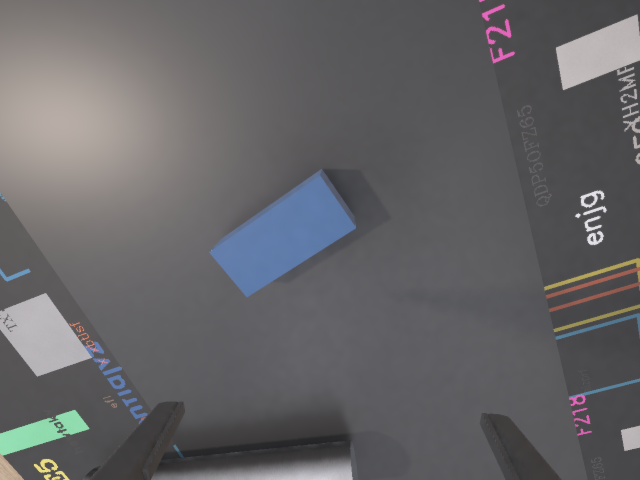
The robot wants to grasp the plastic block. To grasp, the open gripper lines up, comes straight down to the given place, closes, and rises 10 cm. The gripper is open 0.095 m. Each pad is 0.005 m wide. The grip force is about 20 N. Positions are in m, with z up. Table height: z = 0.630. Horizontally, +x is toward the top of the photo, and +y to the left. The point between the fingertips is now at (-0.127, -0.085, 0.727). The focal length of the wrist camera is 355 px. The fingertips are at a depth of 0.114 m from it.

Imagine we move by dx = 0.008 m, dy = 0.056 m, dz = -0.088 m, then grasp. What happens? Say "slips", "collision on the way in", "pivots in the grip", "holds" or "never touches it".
slips
